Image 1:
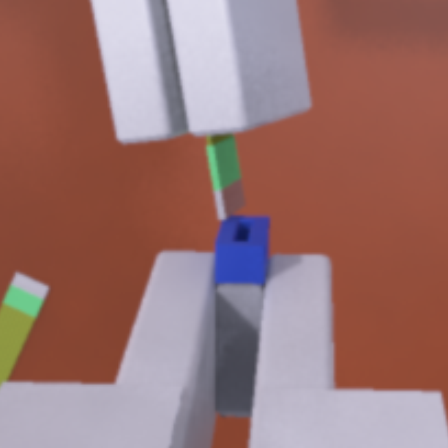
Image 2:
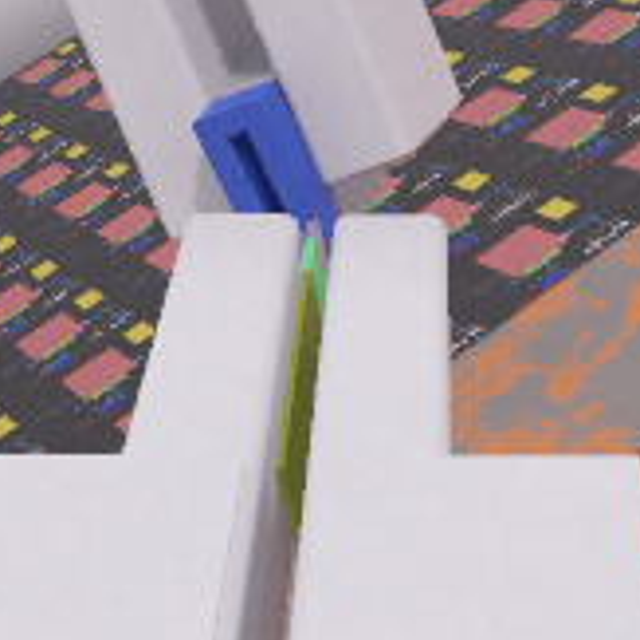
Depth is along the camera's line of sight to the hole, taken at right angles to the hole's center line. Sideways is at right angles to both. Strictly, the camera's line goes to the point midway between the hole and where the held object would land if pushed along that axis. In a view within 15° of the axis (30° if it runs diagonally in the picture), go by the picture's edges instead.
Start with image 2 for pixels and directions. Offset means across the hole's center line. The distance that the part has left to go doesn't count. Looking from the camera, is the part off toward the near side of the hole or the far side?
Far side
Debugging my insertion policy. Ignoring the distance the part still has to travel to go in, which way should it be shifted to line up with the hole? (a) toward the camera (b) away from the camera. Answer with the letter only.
a
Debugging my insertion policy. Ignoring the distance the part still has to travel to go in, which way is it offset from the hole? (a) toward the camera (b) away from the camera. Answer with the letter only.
b
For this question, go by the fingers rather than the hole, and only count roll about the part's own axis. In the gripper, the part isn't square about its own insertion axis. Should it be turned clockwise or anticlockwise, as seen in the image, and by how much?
clockwise, 12.4°
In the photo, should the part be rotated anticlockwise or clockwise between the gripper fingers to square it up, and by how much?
It should be rotated 12.4° clockwise between the fingers.
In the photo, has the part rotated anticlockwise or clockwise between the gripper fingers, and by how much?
It has rotated 12.4° anticlockwise between the fingers.
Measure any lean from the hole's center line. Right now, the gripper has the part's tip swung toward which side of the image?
Left
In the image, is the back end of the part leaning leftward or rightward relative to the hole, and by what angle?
Rightward, 8.9°
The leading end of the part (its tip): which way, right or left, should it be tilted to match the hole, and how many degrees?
Right, 8.9°
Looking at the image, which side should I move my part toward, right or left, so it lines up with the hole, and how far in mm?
Left, 7.8 mm
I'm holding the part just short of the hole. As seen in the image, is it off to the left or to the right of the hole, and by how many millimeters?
To the right, 7.8 mm
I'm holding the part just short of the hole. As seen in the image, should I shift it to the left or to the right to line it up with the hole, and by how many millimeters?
To the left, 7.8 mm
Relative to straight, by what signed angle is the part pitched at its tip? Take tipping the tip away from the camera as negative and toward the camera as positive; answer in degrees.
-5.7°
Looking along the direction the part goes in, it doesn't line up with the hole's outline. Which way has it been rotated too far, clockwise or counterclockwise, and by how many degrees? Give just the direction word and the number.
clockwise 12.0
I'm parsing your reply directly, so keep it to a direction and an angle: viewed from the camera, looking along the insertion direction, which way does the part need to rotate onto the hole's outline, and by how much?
counterclockwise 12.0°
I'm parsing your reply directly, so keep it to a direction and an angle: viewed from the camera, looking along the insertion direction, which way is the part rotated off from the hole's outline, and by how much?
clockwise 12.0°
